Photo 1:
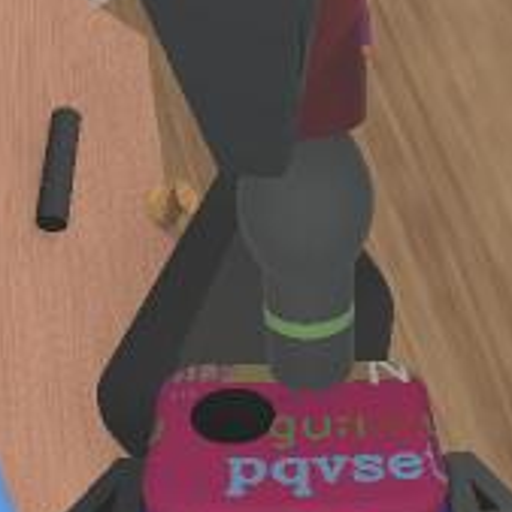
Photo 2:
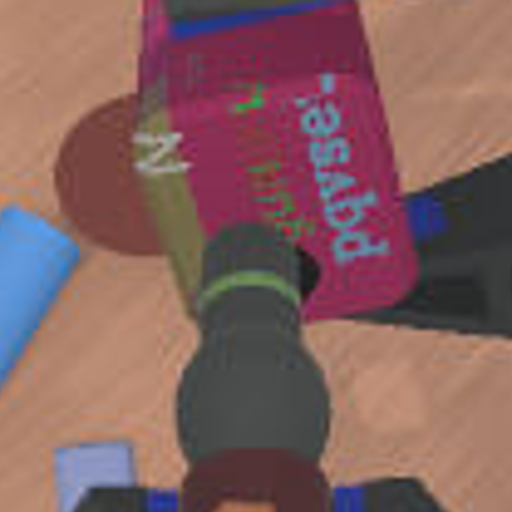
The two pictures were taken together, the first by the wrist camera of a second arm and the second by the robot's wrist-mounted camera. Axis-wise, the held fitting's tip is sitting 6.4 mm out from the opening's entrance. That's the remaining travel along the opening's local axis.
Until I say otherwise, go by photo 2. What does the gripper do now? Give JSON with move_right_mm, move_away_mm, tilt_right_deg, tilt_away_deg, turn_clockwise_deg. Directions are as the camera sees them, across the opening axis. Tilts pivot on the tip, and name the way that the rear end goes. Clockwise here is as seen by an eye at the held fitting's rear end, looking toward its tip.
{"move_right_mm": 2.3, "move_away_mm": 8.3, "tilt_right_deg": 1, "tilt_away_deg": -2, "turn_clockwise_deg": 0}
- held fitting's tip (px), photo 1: (311, 366)
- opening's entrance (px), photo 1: (232, 415)
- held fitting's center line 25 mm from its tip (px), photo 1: (303, 156)
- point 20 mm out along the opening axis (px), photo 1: (221, 269)
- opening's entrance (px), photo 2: (274, 276)
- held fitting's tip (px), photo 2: (248, 255)
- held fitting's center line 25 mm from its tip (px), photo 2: (253, 454)
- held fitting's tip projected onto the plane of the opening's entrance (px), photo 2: (246, 215)
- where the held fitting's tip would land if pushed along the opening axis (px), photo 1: (311, 408)
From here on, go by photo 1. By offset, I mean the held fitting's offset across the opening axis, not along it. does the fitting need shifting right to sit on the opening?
no
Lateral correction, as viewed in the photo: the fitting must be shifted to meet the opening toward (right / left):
Left
